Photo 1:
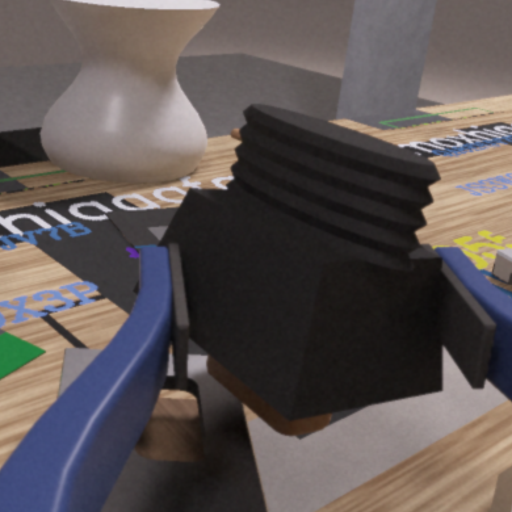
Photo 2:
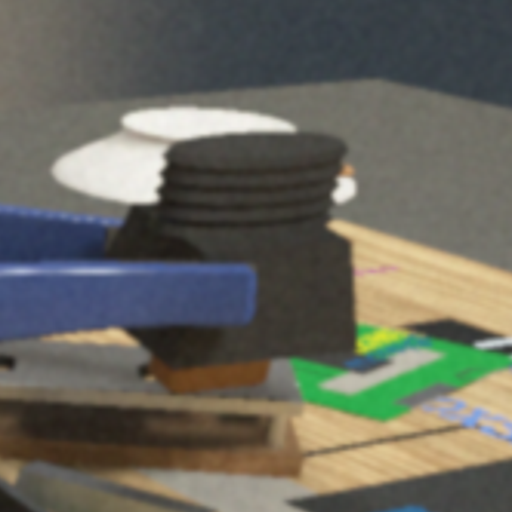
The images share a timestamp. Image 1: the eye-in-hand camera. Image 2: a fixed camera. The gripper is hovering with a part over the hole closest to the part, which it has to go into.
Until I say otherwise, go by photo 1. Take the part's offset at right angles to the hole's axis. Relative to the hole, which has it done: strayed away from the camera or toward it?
away
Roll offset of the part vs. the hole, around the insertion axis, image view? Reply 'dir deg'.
ccw 31
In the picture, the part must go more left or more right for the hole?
More left
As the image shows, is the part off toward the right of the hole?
Yes
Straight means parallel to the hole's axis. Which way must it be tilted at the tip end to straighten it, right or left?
right
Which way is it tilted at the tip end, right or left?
left
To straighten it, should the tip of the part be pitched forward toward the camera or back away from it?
The tip should be pitched back away from the camera.
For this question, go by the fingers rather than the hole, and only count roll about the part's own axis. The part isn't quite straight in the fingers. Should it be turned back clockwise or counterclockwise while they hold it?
It should be turned back clockwise, 31 degrees.
